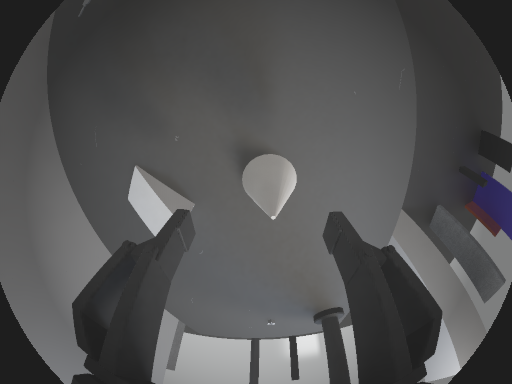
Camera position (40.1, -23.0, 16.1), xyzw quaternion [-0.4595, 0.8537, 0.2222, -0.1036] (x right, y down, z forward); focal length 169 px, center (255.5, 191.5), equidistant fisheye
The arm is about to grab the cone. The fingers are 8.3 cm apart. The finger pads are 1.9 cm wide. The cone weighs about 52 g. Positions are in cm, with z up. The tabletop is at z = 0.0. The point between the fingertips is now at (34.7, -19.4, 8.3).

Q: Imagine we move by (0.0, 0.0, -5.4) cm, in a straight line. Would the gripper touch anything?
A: No.

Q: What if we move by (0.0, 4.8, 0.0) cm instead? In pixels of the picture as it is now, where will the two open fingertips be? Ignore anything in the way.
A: (155, 244) and (260, 254)

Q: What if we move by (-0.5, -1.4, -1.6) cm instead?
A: (218, 204) and (337, 205)

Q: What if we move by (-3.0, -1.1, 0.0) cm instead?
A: (235, 246) and (350, 243)

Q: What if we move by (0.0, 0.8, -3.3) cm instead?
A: (200, 200) and (303, 202)
